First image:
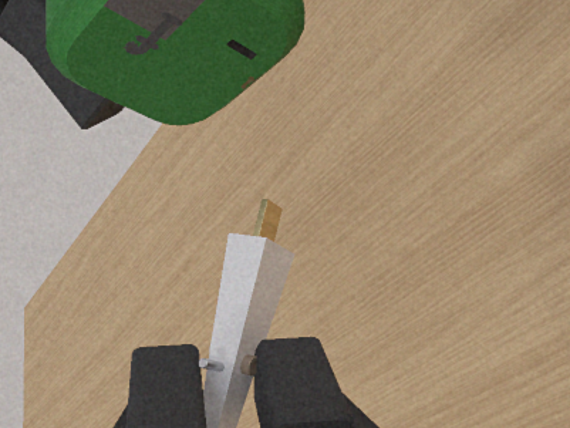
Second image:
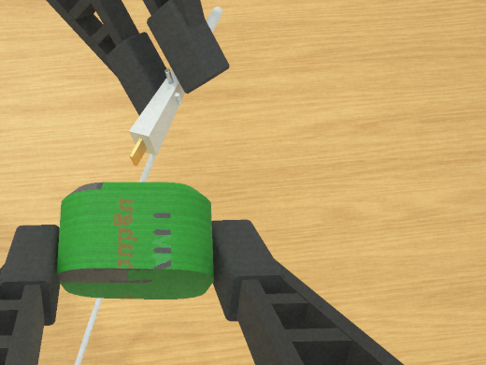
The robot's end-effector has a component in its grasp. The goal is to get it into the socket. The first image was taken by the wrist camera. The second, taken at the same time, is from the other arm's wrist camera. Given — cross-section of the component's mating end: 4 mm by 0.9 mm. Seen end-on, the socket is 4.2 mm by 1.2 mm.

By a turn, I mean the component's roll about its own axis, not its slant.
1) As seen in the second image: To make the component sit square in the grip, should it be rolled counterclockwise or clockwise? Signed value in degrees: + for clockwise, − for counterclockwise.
-35

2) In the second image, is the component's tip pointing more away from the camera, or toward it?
toward

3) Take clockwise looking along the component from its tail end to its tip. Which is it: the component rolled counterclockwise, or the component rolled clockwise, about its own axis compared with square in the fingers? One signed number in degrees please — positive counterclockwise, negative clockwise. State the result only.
+35

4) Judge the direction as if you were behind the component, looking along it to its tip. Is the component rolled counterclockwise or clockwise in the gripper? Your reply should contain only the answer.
counterclockwise
